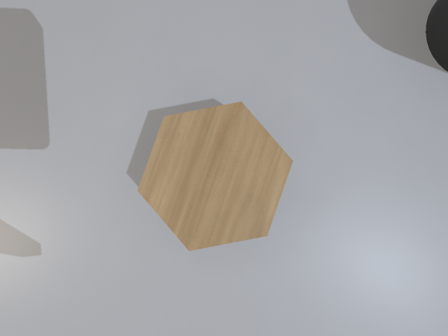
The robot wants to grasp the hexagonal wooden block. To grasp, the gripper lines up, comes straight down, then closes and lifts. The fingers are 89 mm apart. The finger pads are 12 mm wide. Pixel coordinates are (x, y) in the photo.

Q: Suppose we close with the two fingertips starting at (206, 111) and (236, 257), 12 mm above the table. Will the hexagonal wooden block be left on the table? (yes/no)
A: no
